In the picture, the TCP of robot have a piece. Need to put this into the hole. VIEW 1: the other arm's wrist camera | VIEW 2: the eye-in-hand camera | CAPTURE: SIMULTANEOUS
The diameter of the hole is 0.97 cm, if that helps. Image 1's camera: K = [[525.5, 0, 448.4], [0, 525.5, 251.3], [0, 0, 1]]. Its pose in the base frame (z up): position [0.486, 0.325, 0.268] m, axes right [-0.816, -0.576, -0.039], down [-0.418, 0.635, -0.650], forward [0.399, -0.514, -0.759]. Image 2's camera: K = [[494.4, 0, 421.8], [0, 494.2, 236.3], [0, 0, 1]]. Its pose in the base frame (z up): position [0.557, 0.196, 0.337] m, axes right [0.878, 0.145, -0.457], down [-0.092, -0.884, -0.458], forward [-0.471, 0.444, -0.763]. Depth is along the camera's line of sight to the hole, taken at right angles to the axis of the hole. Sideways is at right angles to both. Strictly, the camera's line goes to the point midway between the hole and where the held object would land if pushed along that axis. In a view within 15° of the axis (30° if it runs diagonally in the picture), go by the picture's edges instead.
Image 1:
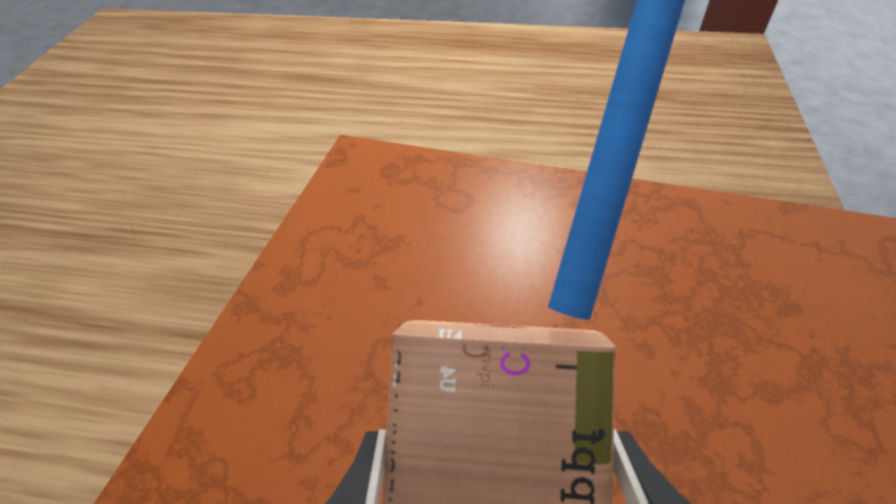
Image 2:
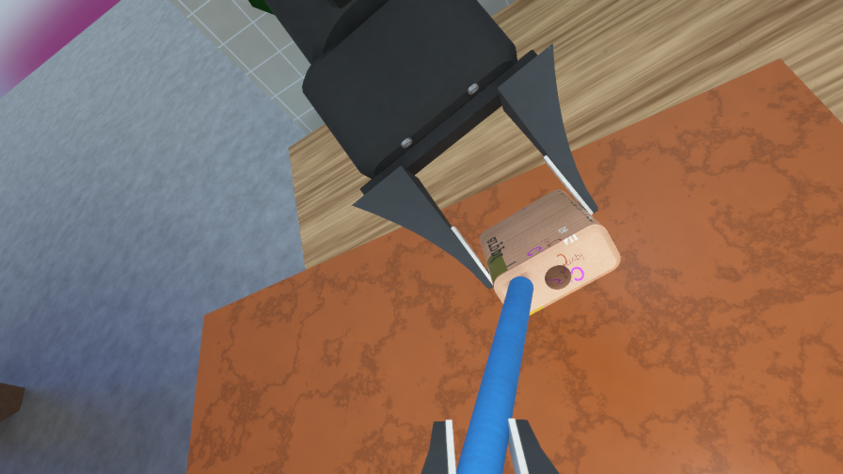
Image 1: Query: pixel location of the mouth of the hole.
(503, 326)

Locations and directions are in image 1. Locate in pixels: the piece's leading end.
(568, 313)

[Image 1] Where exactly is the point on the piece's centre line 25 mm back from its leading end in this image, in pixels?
(603, 194)

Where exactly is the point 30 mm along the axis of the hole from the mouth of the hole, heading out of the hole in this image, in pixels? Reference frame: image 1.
(509, 190)

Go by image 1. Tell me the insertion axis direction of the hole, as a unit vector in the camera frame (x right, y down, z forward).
[-0.05, 0.99, -0.09]

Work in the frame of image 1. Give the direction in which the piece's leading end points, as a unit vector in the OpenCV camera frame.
[-0.26, 0.96, 0.07]

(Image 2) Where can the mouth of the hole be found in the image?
(558, 277)

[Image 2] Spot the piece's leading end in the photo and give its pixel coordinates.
(521, 287)

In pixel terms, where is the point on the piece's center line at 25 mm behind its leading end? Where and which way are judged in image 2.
(513, 320)

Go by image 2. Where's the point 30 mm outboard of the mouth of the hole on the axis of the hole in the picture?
(582, 317)

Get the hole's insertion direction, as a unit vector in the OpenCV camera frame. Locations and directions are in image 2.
[0.01, -0.33, 0.95]

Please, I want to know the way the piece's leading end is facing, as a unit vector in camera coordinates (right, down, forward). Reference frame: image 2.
[0.27, -0.32, 0.91]

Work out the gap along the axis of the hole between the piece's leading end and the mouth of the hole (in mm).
4

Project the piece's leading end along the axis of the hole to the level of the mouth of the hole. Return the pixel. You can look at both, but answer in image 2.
(519, 283)

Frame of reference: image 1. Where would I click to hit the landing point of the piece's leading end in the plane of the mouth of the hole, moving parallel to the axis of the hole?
(568, 331)

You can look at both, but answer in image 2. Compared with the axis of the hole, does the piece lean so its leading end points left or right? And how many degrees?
14° right
